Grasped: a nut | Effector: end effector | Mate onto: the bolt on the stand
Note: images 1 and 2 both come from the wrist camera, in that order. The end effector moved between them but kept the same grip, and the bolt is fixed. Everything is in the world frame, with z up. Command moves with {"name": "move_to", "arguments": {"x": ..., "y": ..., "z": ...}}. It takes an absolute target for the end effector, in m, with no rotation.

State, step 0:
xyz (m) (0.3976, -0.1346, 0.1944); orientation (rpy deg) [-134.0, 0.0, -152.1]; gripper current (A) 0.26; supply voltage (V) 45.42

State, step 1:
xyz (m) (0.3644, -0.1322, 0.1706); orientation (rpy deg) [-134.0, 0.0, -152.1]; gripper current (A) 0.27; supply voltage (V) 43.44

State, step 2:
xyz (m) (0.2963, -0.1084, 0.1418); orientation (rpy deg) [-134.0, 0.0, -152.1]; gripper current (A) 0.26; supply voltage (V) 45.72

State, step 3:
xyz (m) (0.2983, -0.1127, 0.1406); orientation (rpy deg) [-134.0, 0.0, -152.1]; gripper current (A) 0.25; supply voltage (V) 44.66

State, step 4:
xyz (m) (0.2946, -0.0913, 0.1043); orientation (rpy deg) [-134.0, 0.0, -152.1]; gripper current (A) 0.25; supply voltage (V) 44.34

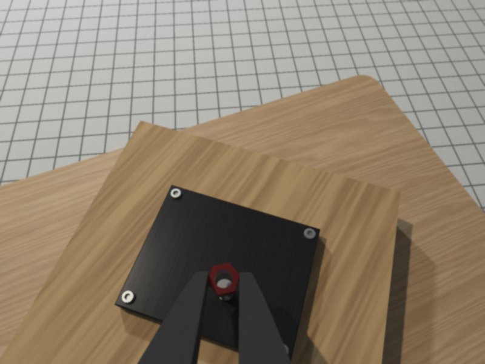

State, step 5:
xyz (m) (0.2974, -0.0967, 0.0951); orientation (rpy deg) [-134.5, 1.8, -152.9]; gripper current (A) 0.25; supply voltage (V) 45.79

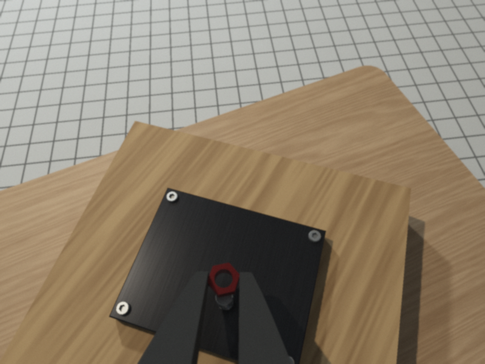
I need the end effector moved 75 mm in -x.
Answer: {"name": "move_to", "arguments": {"x": 0.2224, "y": -0.0967, "z": 0.0951}}
